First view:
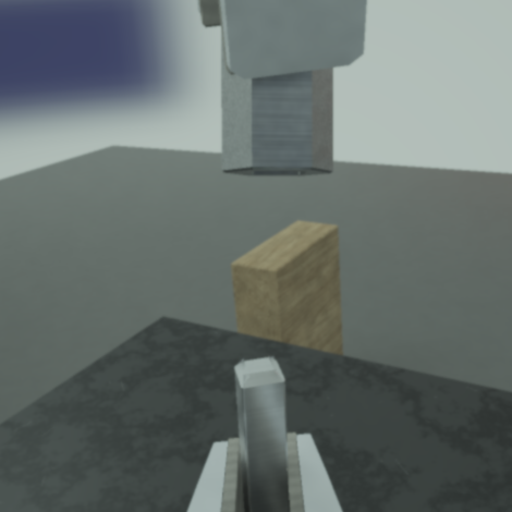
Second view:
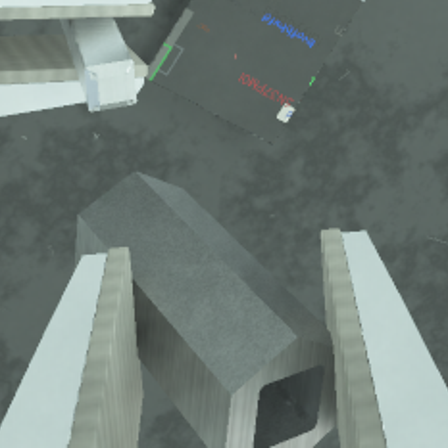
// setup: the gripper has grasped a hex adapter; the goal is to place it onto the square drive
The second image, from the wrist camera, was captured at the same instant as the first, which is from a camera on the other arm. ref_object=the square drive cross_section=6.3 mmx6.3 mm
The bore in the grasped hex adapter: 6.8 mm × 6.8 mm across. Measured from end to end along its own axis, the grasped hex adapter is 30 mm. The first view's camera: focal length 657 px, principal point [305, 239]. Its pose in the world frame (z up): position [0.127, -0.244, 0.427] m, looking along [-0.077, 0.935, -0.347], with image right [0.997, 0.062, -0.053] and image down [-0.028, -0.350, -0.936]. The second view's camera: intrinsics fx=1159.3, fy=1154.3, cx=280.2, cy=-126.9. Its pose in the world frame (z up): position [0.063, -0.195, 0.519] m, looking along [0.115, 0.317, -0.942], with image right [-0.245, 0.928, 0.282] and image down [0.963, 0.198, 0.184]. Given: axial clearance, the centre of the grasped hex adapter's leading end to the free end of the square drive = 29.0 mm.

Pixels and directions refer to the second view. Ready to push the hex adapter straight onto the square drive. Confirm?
Not yet. Swing the hex adapter's back end 15.4° left and 9.4° toward the camera, pivoting on its leading end. Turn it 8.0° counterclockwise, as seen from its back end. Shift the hex adapter 0.004 m right and 0.003 m toward the camera. Then push it straight on.
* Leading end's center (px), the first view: [278, 173]
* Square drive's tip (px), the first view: [258, 365]
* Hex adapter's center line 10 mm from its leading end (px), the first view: [277, 93]
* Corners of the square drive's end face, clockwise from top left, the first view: [238, 359], [272, 354], [280, 371], [244, 377]
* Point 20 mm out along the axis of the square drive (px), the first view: [252, 235]
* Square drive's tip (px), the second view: [112, 89]
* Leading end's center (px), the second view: [128, 229]
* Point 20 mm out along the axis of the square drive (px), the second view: [138, 158]
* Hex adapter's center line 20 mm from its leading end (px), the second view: [226, 339]
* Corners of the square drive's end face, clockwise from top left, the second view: [90, 74], [130, 67], [134, 104], [94, 111]
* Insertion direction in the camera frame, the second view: [-0.28, -0.22, 0.93]
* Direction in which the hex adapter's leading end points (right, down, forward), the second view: [-0.56, -0.26, 0.79]
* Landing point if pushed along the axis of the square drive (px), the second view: [92, 116]
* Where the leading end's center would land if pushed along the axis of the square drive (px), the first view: [285, 372]
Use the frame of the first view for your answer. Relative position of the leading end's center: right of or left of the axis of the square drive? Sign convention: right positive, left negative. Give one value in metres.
0.004
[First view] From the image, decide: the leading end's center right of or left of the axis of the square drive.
Right
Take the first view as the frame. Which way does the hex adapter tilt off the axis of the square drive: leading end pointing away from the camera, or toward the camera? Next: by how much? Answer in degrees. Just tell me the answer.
Toward, 17.9°
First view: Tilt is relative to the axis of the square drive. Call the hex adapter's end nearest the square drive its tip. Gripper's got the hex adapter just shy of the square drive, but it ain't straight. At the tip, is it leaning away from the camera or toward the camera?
Toward
